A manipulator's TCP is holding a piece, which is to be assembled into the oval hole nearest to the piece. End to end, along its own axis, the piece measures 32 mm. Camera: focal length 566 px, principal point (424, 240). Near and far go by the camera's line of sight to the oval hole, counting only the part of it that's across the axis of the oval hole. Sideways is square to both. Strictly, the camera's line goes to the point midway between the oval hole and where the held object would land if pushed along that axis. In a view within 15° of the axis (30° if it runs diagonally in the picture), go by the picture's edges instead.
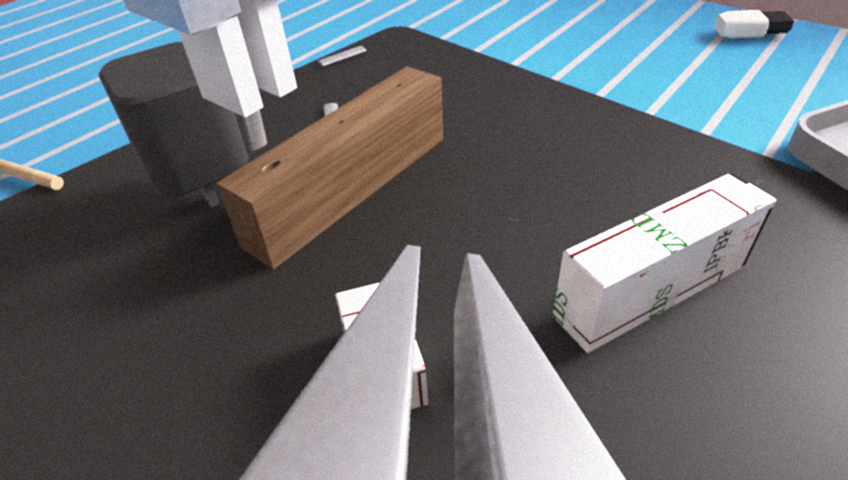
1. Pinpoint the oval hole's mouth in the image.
(271, 166)

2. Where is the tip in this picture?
(258, 146)

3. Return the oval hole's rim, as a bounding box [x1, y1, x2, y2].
[263, 160, 279, 171]

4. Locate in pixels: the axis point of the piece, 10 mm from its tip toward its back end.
(252, 122)

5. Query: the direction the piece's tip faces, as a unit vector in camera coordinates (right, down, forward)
[0.02, 0.76, 0.65]

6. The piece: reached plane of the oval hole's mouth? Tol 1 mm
no

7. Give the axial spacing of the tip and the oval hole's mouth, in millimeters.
8 mm

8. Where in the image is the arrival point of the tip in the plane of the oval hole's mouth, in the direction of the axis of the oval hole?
(263, 164)

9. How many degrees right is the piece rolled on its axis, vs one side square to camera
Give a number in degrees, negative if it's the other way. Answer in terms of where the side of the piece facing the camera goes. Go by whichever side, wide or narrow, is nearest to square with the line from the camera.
32

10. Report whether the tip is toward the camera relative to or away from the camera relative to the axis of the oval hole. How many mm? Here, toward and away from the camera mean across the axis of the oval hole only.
away, 2 mm

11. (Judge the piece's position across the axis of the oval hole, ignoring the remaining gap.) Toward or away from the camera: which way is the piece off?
Away from the camera

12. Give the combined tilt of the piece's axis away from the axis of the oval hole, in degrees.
3 degrees
